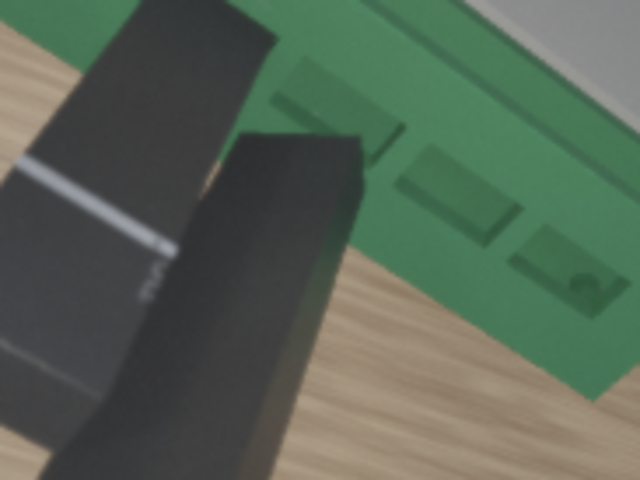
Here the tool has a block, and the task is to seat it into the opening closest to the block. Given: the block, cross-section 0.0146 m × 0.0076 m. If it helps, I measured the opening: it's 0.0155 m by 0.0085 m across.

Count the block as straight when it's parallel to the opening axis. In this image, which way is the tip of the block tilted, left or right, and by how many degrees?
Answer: Right, 3 degrees
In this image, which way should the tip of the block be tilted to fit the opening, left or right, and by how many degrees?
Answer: Left, 3 degrees
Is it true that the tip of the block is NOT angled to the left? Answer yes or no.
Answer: yes
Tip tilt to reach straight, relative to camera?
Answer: 2° toward the camera.
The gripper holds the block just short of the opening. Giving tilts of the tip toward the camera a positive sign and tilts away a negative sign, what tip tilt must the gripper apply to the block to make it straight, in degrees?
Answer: +2°
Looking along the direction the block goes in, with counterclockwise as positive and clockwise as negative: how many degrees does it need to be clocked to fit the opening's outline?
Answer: -39°
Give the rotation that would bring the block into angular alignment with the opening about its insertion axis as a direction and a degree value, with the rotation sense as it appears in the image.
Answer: clockwise 39 deg
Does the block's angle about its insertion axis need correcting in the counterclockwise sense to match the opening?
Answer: No.
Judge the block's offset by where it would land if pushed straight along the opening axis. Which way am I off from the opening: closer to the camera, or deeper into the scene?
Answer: Deeper into the scene.
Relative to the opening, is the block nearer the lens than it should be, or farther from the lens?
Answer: Farther
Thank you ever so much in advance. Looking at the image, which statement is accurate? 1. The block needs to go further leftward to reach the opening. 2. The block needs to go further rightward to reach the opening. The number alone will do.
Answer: 2
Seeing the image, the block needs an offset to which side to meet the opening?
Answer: The right
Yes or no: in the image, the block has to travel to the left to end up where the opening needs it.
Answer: No
